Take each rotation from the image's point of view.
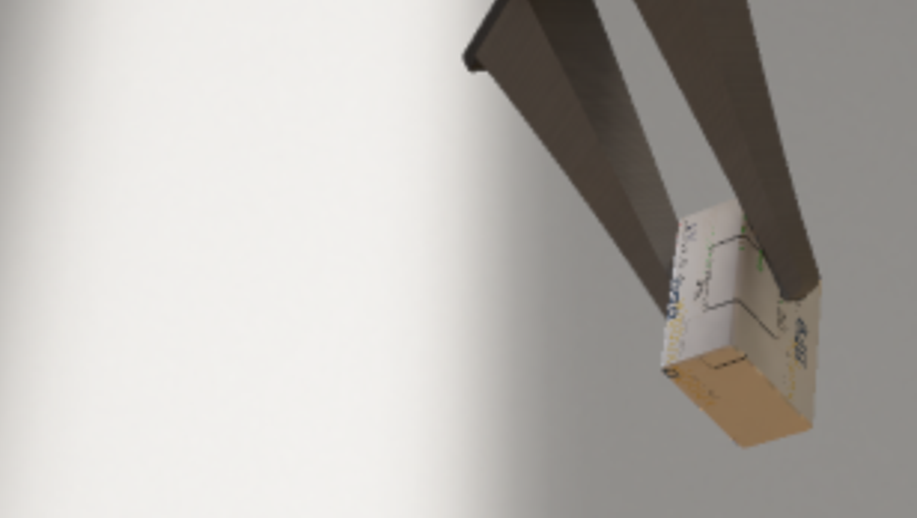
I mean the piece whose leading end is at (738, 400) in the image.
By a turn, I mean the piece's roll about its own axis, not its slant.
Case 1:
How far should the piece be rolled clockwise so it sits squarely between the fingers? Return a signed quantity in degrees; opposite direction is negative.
-27
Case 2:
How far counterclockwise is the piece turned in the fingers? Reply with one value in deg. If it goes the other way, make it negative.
-27
